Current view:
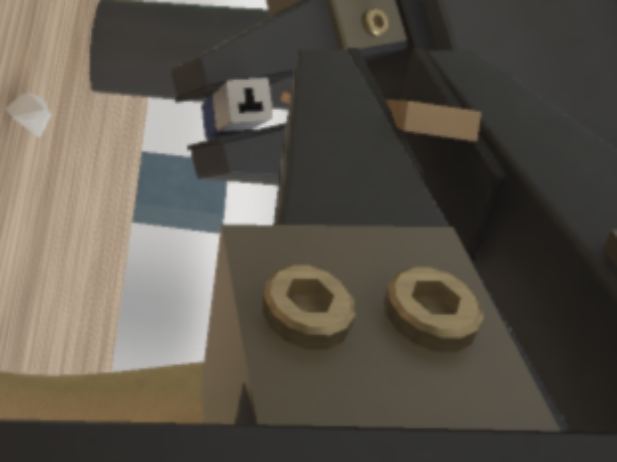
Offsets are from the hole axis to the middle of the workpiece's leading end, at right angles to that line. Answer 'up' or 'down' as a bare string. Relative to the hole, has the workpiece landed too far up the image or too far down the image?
down

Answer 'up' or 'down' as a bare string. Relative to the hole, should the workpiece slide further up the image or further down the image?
up

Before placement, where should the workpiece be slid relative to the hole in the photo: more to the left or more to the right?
It should be slid more to the left.

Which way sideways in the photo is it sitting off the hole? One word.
right

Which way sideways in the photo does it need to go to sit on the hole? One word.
left

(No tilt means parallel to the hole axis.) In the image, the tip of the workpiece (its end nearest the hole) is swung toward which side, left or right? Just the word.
right

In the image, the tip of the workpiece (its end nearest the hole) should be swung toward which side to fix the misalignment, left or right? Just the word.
left

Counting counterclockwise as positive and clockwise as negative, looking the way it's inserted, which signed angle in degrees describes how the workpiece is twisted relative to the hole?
-12°

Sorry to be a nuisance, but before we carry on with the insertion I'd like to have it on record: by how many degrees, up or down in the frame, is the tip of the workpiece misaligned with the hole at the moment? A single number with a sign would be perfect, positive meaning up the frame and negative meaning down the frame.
+14°

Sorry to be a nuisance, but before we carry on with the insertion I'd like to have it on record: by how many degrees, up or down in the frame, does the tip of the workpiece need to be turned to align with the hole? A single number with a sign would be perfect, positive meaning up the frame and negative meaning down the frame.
-14°
